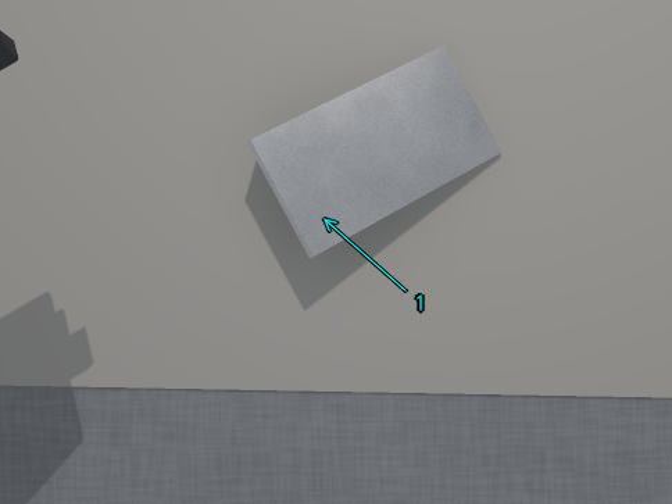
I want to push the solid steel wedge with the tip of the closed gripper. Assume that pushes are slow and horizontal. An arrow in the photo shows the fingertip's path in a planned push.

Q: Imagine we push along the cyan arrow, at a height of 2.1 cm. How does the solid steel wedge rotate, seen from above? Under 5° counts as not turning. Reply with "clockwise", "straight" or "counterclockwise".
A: clockwise
